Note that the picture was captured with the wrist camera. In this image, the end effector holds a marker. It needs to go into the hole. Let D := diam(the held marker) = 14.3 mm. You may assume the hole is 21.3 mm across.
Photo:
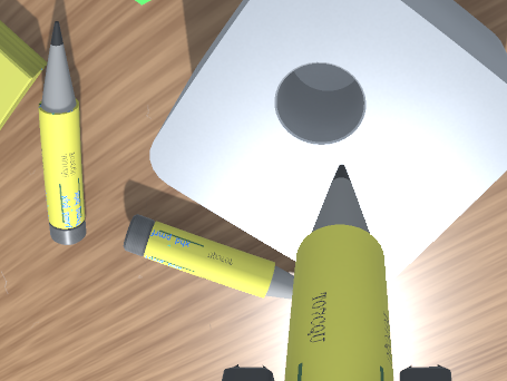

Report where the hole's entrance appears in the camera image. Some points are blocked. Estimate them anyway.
(320, 104)
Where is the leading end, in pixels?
(341, 167)
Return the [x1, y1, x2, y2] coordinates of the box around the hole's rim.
[276, 63, 364, 143]
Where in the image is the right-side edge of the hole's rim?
(363, 109)
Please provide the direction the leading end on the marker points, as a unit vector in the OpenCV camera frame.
[-0.04, -0.52, 0.85]
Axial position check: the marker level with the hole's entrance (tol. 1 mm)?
No
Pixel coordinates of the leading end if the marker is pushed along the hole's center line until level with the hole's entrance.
(346, 99)
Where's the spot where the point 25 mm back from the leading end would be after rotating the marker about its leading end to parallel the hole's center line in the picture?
(336, 245)
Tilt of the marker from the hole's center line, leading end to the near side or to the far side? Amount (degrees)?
1° to the far side
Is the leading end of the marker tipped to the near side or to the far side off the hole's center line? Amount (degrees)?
1° to the far side
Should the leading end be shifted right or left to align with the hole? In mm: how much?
6.2 mm left
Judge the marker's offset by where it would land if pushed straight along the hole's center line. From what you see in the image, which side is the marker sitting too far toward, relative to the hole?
The right
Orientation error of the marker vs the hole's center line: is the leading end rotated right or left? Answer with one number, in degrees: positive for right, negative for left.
-1
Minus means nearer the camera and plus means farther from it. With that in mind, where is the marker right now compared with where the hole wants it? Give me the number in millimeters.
-2.1 mm
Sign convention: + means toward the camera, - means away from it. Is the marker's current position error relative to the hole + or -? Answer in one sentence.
The error is +.
